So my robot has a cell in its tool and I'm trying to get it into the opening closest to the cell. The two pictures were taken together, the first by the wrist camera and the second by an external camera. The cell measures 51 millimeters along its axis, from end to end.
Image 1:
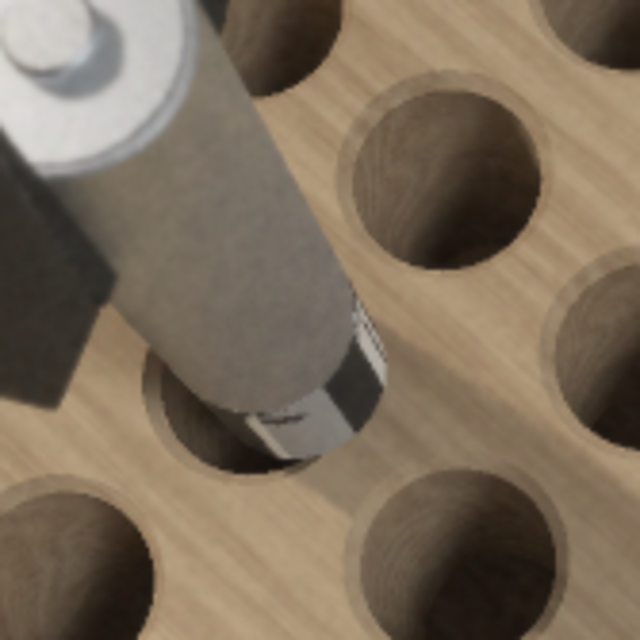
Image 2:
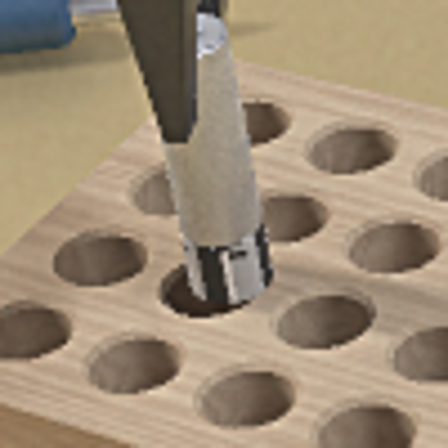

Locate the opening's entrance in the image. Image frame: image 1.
[251, 376]
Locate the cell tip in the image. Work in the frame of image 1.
[298, 373]
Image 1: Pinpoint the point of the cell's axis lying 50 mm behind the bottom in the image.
[56, 40]
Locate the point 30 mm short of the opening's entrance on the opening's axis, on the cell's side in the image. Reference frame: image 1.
[121, 217]
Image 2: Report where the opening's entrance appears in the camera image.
[210, 286]
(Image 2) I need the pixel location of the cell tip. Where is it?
[232, 280]
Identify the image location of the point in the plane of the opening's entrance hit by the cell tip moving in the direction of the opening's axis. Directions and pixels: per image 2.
[232, 281]
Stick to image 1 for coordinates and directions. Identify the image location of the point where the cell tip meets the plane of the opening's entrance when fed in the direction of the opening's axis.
[299, 374]
